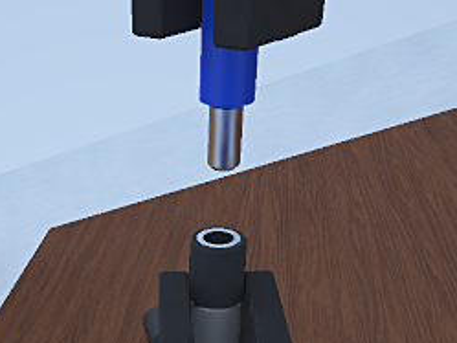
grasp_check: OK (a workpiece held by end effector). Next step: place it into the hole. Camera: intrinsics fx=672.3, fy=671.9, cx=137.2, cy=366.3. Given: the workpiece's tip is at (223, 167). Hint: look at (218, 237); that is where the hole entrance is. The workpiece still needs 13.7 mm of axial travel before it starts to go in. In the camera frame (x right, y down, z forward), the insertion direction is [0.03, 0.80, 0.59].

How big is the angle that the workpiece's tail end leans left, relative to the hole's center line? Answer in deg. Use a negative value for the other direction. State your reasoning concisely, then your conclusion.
Tip at (223, 167)
10 mm back along its center line: (226, 105)
If it were straight, that would be at (226, 105)
The difference has a component of 0.0 px right
At about 6.32 px/mm, that's 0.0 / 6.32 = 0.0 mm
Its tail end leans asin(0.0 / 10) = 0° that way
Final answer: 0
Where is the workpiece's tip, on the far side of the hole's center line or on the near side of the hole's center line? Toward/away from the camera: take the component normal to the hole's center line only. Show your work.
Tip at (223, 167), hole at (218, 237)
Gap along the axis ≈ 13.7 mm
Pushed straight in, it lands at (219, 241)
Its miss has a component of 3.7 px to the near side
Scale that way ≈ 2.44 px/mm
Offset = 3.7 / 2.44 = 1.5 mm
Final answer: Near side
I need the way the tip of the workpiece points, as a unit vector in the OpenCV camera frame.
[0.02, 0.80, 0.59]
